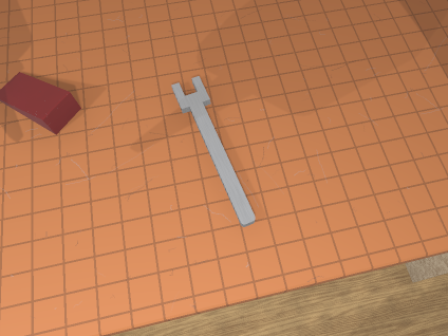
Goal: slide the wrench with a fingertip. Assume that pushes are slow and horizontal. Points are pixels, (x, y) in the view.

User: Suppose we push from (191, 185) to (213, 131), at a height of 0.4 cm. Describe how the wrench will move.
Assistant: It slides along with almost no turn.
